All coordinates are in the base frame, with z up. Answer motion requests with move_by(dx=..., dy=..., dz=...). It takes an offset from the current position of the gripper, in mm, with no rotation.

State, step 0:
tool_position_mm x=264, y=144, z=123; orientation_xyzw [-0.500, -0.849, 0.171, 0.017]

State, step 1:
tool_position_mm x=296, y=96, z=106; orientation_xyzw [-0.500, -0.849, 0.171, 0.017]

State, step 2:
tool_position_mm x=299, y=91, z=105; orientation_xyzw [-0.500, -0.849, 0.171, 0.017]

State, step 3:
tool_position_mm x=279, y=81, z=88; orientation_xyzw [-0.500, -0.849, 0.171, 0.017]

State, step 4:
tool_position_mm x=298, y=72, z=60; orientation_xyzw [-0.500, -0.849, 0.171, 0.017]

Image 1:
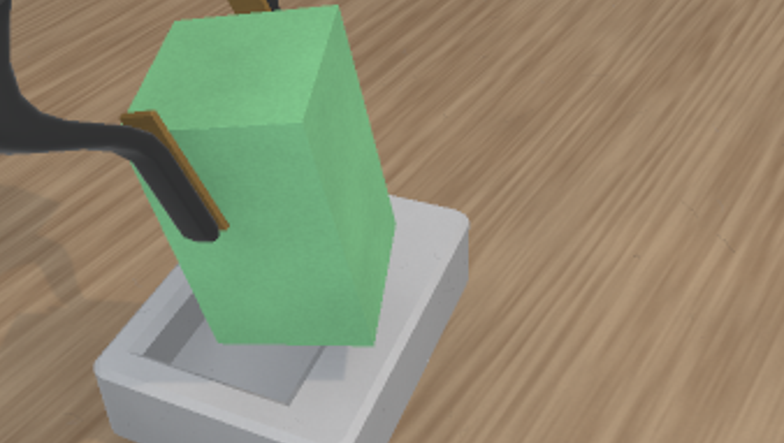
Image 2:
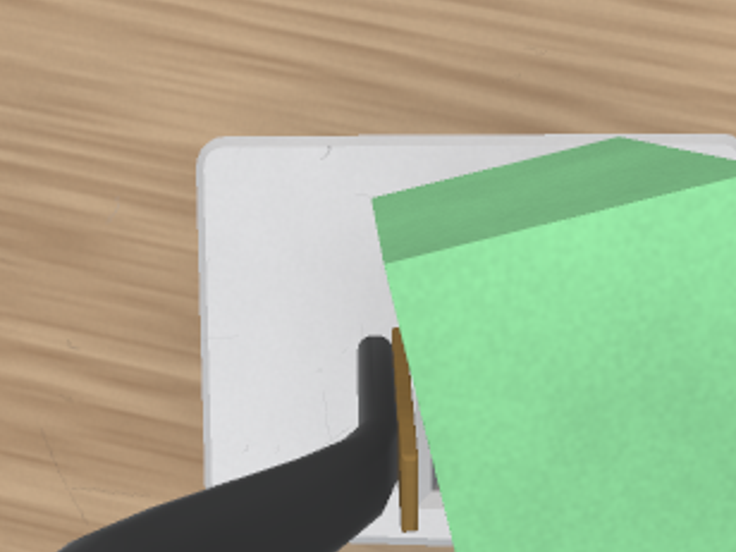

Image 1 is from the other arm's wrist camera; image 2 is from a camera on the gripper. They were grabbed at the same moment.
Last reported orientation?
[-0.500, -0.849, 0.171, 0.017]

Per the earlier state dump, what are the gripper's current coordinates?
x=298, y=72, z=60

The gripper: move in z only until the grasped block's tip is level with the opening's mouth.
move_by(dx=0, dy=0, dz=-9)

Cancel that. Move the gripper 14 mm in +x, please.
move_by(dx=14, dy=0, dz=0)
